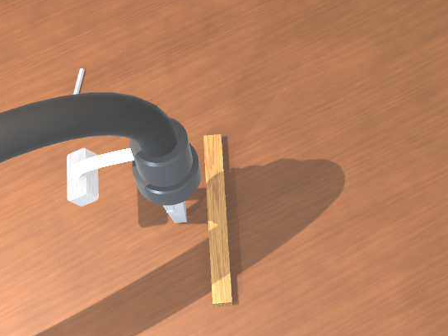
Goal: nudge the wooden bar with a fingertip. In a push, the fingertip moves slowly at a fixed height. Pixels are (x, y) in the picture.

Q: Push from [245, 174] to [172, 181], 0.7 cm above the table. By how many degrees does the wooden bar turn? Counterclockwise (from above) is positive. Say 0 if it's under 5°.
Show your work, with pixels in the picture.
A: In the picture, it goes mostly left.
The center of mass is at [217, 217].
The push's line passes above the center of mass.
Pushing left, above the center of mass, turns it counterclockwise.
Answer: 33
